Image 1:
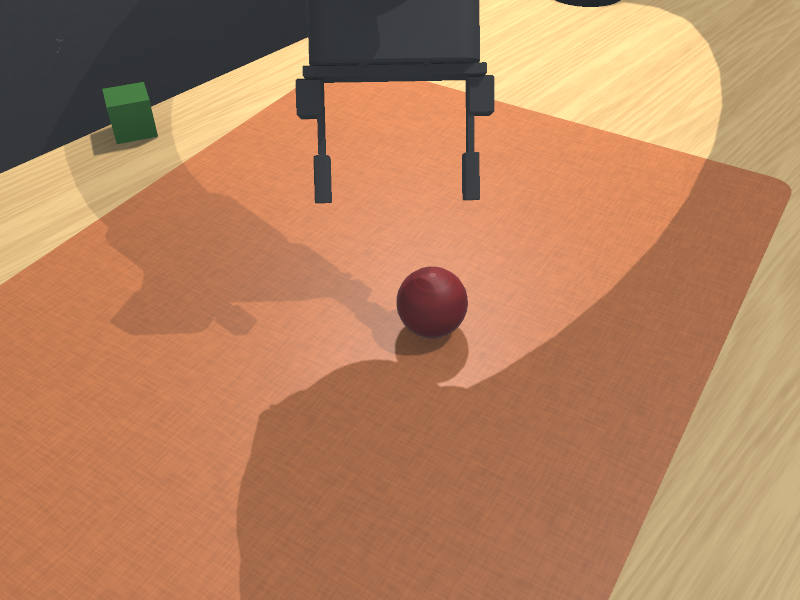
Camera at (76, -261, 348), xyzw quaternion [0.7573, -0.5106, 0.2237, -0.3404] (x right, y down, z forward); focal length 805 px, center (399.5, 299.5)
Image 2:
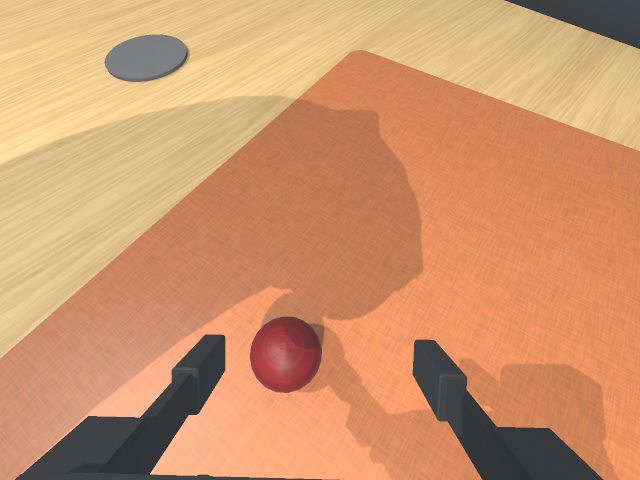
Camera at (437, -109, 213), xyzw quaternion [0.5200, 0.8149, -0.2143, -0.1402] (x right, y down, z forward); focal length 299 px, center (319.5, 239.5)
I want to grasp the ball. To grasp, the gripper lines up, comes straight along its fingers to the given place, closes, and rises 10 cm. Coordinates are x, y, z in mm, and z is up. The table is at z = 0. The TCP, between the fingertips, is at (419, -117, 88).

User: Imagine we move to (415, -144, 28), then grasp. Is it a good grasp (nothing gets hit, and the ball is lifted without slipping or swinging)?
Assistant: Yes.
